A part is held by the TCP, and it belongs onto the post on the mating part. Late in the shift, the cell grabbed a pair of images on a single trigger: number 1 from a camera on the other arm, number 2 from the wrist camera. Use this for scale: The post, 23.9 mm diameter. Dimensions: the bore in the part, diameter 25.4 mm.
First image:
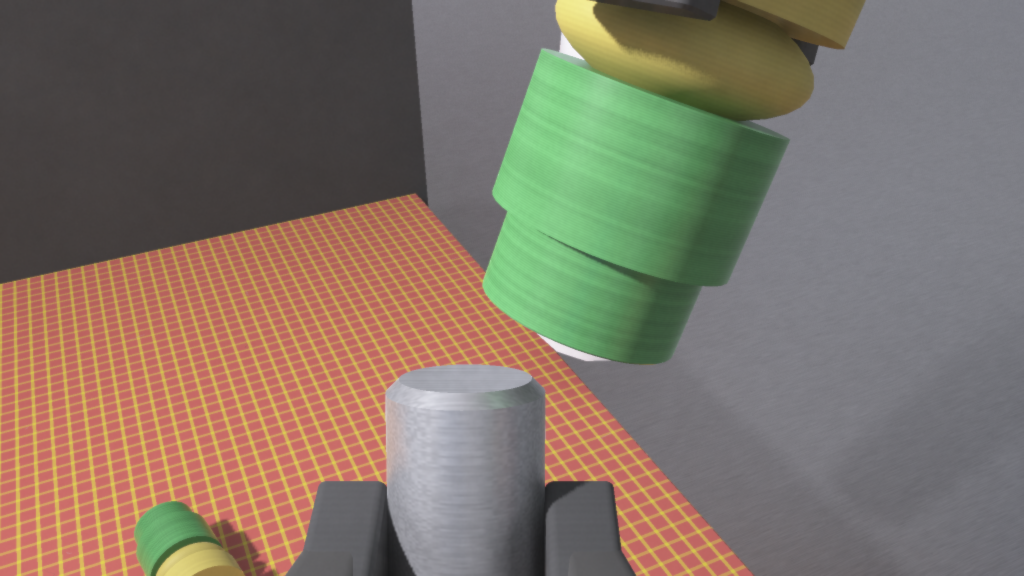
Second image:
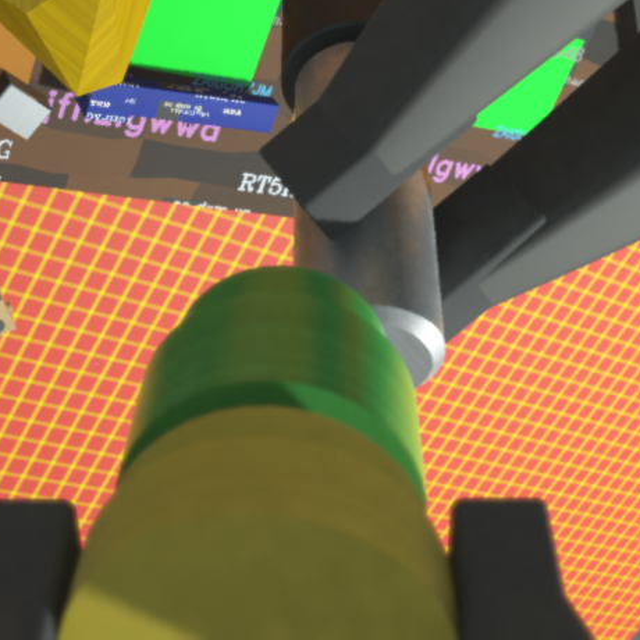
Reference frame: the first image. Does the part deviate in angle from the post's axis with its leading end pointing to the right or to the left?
Left

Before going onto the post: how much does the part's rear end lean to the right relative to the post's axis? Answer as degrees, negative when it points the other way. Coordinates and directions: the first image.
19

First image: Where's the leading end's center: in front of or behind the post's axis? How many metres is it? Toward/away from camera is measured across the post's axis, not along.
0.006 m behind

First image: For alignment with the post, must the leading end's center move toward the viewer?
Yes

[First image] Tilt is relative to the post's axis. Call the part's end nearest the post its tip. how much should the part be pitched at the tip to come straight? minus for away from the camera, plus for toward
+10°

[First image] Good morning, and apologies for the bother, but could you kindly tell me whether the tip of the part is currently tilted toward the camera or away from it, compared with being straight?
Away
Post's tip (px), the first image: (465, 377)
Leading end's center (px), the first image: (577, 316)
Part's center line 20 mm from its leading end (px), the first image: (624, 196)
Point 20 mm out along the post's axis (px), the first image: (464, 244)
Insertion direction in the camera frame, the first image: [0.00, 0.99, 0.12]
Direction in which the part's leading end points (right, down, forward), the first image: [-0.33, 0.90, 0.28]
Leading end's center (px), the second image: (281, 360)
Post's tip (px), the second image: (368, 364)
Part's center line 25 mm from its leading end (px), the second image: (273, 461)
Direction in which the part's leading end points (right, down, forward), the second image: [0.05, -0.43, 0.90]
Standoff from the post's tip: 0.008 m
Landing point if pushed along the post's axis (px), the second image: (281, 315)
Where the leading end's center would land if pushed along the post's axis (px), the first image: (577, 370)

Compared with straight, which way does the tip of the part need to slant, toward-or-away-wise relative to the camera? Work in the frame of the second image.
Toward the camera

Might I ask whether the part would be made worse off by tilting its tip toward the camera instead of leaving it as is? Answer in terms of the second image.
No
